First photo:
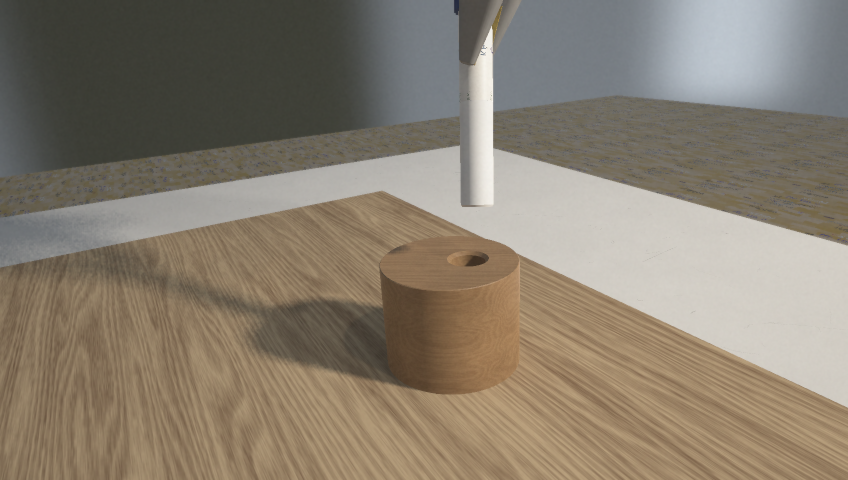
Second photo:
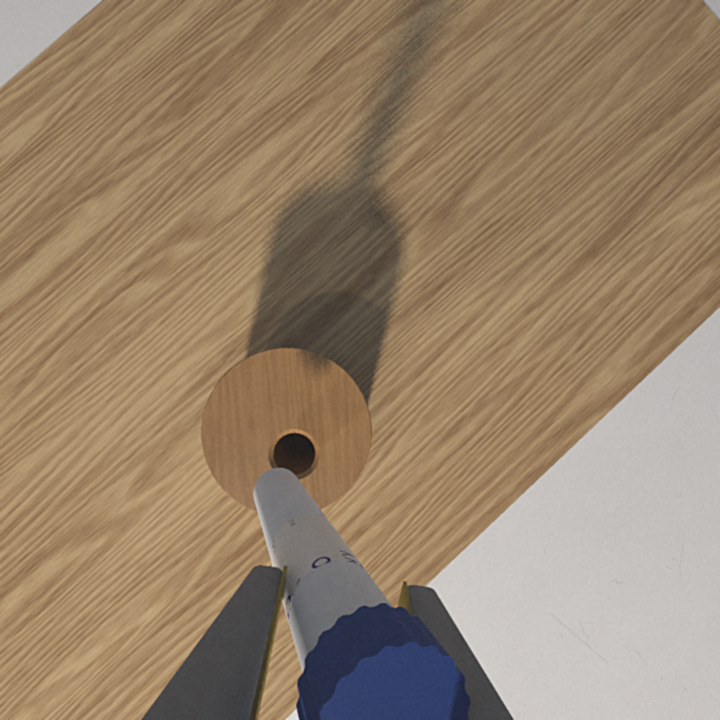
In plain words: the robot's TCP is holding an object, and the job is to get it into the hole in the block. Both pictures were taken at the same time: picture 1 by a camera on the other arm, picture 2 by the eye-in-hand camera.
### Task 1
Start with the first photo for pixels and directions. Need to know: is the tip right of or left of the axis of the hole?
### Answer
Right

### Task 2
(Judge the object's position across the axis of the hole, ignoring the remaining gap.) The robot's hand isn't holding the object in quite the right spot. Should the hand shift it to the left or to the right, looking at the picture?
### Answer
It should shift it to the left.

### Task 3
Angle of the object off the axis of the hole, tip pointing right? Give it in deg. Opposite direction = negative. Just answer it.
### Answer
-1

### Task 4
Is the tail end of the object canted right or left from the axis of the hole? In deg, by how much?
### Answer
1° right

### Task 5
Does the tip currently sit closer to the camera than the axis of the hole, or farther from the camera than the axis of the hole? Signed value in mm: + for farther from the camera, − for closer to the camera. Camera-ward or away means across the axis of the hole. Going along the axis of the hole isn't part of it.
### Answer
-4

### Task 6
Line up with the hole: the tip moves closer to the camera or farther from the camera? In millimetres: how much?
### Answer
4 mm farther

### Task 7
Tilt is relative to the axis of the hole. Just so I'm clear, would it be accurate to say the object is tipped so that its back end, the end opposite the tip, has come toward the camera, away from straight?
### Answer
No

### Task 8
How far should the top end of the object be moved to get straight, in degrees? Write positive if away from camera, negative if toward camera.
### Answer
-16°
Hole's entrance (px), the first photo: [467, 258]
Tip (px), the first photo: [477, 206]
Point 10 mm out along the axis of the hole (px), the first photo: [467, 238]
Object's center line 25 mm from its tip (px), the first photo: [476, 150]
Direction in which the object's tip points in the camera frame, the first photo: [0.02, 1.00, 0.08]
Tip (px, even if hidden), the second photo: [276, 490]
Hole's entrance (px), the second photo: [293, 454]
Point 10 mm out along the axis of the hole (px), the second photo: [291, 460]
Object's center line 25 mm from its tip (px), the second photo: [289, 516]
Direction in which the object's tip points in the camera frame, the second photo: [-0.32, 0.02, 0.95]
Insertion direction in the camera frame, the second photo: [-0.04, 0.00, 1.00]
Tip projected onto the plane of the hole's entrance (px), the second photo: [286, 468]
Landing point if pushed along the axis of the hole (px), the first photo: [478, 261]

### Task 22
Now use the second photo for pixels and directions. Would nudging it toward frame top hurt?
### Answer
No
